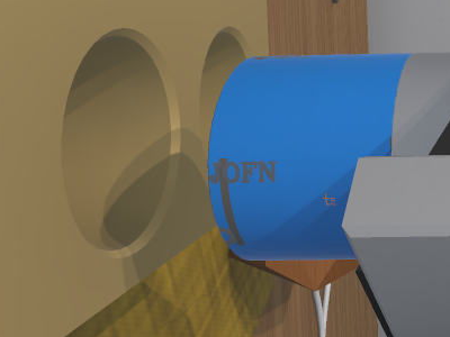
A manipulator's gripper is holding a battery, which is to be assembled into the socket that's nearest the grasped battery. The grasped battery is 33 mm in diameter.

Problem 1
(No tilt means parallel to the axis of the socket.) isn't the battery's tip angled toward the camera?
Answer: no
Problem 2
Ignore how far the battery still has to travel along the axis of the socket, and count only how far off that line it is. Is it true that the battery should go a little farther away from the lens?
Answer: Yes
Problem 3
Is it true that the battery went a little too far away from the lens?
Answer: No
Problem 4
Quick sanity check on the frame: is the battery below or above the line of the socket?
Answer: Below
